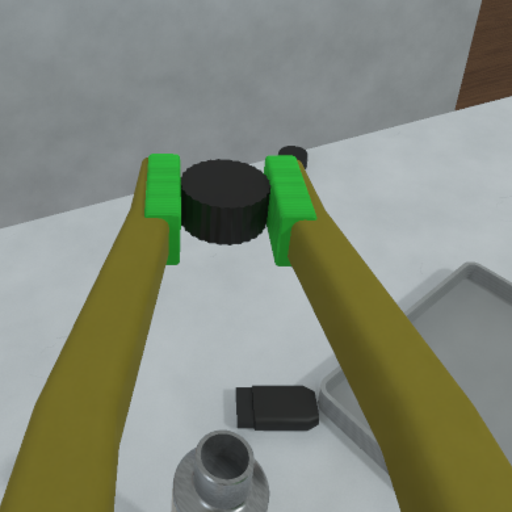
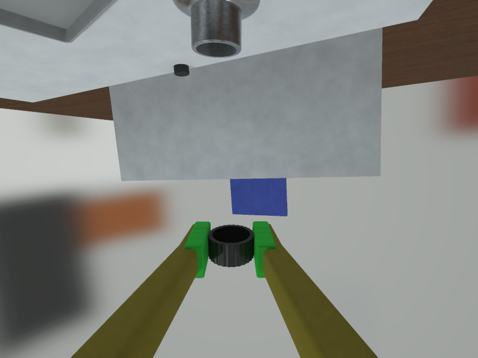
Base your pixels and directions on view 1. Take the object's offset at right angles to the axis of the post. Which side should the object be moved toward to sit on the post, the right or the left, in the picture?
right

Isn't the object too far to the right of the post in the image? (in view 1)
No

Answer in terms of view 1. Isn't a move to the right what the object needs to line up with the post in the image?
Yes

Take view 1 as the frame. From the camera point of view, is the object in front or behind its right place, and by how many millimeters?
Behind, 13.8 mm

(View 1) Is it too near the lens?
No
